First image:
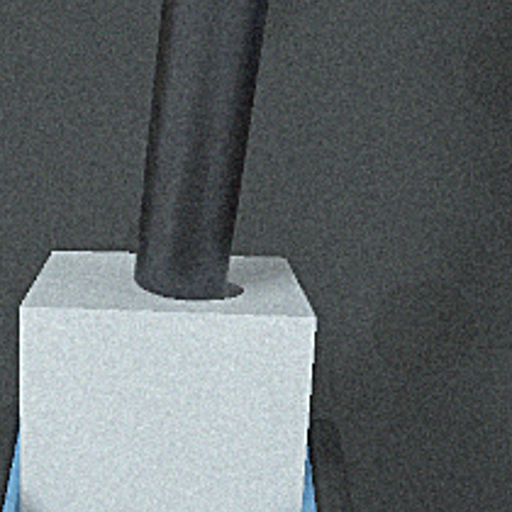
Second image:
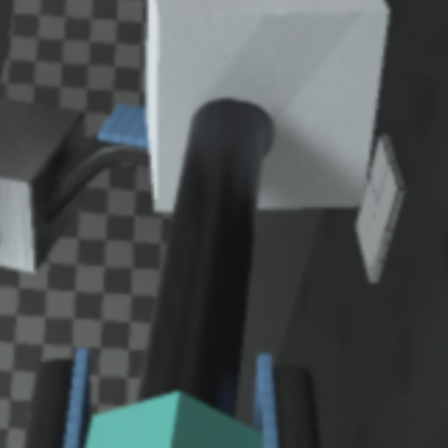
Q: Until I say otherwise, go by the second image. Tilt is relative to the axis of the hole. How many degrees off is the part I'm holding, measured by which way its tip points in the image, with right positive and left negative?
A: 11°
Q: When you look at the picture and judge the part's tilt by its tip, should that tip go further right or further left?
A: The tip should go further left.
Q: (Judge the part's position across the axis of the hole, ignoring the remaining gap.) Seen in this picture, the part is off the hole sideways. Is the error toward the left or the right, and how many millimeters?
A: Toward the left, 0.8 mm
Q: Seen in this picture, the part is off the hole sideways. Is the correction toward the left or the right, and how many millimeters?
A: Toward the right, 0.8 mm
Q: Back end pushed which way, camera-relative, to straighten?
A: Toward the camera.
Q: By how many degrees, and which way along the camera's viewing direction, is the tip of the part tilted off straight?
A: 2° toward the camera
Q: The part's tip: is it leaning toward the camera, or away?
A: toward
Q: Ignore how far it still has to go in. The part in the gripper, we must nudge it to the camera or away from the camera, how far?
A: Away from the camera, 1.8 mm.
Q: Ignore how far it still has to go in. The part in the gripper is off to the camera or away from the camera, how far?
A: To the camera, 1.8 mm.
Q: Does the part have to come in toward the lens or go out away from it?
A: out
